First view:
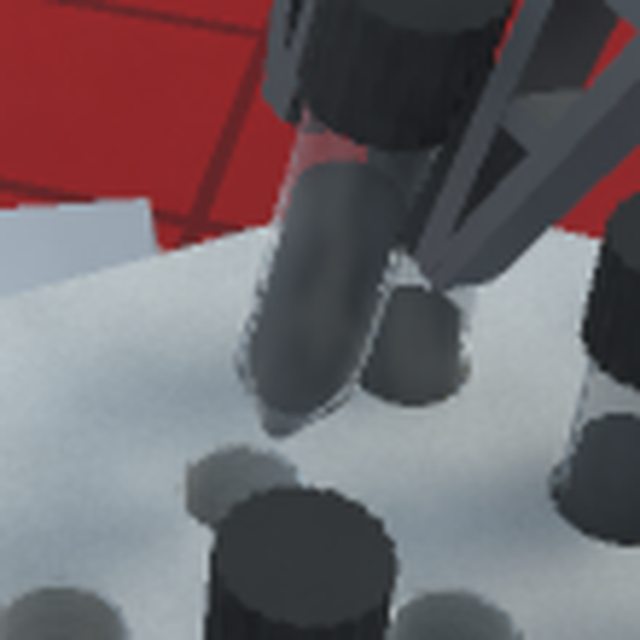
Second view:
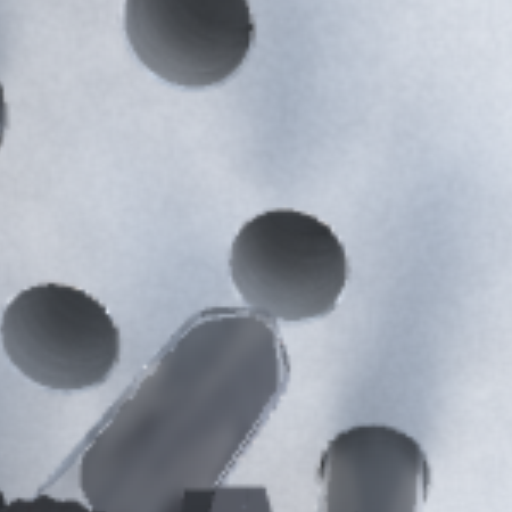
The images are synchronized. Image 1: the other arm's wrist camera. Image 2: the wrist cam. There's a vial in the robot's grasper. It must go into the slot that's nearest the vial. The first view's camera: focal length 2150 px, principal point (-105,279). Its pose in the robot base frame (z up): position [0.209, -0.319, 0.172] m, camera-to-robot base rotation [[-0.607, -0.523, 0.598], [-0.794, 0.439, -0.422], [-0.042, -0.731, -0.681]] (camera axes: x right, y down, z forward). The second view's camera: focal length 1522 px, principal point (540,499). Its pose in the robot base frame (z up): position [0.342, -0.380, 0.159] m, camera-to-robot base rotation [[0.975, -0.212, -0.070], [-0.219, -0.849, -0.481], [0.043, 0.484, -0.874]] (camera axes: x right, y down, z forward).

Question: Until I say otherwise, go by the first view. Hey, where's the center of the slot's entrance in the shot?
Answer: (243,490)
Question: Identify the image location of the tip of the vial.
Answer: (277,428)
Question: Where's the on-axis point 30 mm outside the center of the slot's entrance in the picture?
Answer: (265,280)
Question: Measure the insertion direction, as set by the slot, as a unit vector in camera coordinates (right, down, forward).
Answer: [0.04, 0.73, 0.68]
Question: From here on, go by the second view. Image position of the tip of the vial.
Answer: (262,322)
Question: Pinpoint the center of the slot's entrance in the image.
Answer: (287,267)
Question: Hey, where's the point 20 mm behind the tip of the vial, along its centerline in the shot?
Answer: (199,406)
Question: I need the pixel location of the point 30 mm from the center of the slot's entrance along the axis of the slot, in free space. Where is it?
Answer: (254,384)
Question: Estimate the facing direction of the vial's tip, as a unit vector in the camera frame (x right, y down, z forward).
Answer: [0.13, -0.49, 0.86]
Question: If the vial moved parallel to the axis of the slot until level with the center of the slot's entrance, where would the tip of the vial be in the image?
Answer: (273,286)
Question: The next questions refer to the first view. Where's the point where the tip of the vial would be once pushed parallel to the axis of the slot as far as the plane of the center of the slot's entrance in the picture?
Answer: (269,494)
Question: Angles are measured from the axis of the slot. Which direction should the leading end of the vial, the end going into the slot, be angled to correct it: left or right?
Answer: right
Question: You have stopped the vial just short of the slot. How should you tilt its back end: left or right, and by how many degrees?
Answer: Left, 6.3°
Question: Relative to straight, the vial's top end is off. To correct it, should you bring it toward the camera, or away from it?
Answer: away
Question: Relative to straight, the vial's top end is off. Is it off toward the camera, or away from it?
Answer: toward
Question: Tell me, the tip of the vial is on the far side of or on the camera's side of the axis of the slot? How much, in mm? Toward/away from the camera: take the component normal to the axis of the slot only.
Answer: 0.1 mm to the camera's side
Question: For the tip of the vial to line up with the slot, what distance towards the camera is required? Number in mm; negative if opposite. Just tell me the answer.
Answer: -0.1
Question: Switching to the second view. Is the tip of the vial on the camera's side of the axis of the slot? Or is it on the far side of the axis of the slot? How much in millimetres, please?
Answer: 2.6 mm to the far side
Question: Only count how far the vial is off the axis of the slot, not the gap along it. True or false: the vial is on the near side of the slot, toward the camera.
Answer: False
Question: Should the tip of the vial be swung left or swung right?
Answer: It should be swung left.
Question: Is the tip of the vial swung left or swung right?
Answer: It's swung right.
